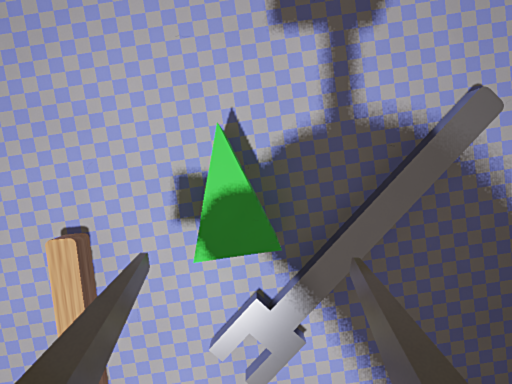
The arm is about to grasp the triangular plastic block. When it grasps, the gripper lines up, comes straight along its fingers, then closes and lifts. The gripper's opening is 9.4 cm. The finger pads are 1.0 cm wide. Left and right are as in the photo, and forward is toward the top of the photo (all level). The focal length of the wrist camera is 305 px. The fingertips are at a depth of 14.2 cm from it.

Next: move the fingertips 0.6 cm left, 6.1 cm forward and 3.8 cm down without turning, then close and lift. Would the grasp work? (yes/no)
yes

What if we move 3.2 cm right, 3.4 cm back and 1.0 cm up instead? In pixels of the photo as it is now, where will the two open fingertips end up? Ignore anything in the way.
[216, 341] and [428, 345]

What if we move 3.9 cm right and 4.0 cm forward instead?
[231, 174] and [436, 179]

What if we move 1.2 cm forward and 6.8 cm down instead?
[182, 212] and [319, 216]

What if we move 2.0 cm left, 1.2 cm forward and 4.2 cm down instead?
[138, 218] and [295, 222]

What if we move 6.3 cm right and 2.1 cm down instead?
[280, 247] and [454, 251]

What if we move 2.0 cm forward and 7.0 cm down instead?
[182, 201] and [318, 204]

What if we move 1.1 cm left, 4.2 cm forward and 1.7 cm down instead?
[137, 169] and [320, 174]

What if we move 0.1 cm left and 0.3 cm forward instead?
[145, 252] and [347, 257]
